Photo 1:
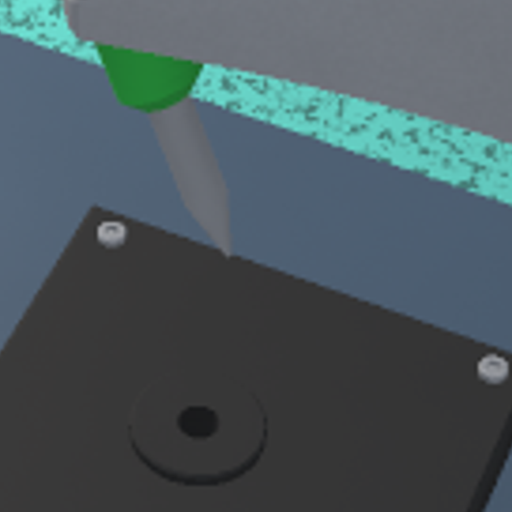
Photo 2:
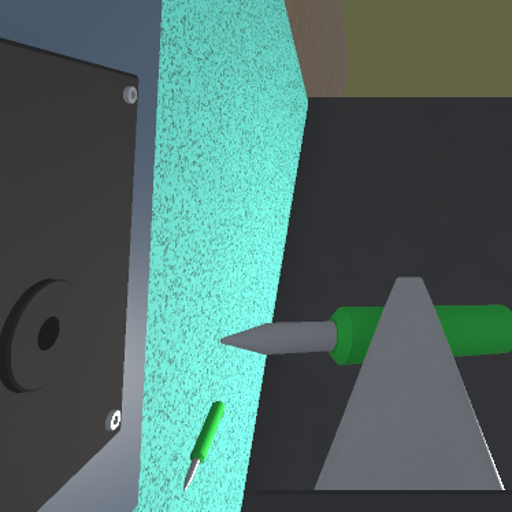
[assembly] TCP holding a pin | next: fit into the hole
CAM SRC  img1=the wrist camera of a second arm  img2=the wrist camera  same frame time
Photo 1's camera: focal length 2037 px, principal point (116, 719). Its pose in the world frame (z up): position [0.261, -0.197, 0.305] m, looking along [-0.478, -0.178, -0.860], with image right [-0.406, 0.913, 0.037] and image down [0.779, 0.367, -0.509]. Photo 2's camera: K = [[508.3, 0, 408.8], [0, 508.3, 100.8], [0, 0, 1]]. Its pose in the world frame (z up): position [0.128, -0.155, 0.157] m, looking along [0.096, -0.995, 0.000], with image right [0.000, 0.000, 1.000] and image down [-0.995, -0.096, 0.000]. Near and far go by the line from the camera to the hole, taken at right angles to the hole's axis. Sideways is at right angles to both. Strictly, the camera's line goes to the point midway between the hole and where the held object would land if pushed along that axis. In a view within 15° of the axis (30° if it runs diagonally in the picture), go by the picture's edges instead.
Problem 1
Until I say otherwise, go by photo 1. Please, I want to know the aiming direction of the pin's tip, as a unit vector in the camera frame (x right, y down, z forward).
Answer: [0.37, 0.73, 0.58]
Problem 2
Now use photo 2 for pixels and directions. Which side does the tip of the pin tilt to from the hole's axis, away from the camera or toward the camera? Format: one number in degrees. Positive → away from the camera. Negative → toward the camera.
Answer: -31
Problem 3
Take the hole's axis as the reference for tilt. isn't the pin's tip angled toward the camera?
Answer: yes
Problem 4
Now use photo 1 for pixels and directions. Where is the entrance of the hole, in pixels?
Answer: (198, 422)
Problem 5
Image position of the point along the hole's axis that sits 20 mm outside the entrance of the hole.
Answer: (210, 320)
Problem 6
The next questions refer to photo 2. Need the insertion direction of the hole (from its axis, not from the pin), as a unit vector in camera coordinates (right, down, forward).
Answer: [-1.00, 0.00, 0.00]
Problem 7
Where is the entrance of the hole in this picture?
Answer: (49, 333)
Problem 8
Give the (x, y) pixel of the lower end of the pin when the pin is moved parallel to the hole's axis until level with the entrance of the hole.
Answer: (44, 340)
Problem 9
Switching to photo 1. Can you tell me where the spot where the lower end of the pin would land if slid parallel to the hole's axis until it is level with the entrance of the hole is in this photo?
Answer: (209, 420)
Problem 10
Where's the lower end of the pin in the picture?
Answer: (228, 255)
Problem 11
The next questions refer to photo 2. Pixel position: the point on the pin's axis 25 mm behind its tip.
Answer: (349, 335)
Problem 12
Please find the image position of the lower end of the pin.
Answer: (221, 340)
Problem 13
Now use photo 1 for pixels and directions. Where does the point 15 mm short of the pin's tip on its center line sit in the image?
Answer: (185, 144)
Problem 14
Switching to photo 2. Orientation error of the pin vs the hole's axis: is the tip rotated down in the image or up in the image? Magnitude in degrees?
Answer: 2 deg down
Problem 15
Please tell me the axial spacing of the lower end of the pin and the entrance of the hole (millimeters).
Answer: 31.4
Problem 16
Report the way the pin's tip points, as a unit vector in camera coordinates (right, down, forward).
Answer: [-0.85, -0.18, -0.49]
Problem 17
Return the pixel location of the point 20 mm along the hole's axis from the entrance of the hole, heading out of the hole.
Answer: (160, 333)
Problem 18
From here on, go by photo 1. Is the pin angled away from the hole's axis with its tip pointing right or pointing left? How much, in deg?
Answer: 26 deg right
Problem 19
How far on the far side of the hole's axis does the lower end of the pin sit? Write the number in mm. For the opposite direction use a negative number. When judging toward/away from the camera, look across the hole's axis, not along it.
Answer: 0.4
